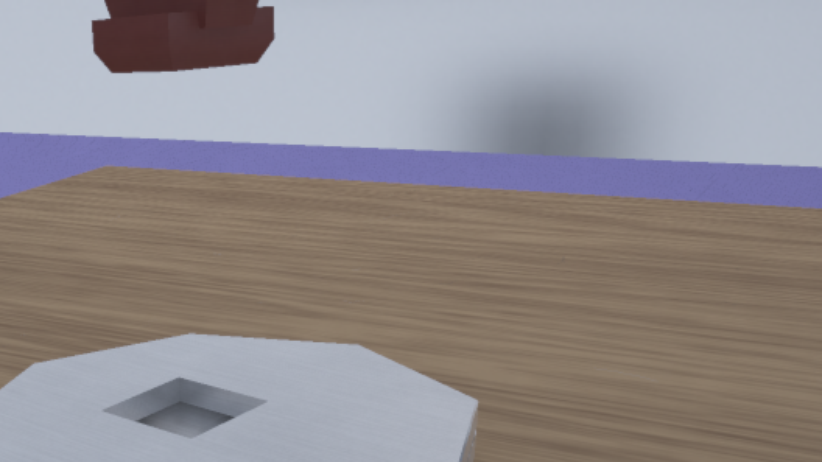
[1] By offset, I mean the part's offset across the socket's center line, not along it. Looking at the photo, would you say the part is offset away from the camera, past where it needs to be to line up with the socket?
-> Yes

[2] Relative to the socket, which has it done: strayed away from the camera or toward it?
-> away

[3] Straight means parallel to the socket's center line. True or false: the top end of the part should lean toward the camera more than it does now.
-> True

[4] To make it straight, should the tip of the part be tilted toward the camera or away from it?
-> The tip should be tilted 4° away from the camera.

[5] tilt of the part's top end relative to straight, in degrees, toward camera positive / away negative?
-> -4°

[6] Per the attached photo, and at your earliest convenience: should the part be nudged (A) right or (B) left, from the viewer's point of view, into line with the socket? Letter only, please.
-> B

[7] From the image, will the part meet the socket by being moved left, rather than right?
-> Yes

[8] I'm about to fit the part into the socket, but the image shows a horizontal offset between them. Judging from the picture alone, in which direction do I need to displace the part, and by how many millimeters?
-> Left, 2 mm.
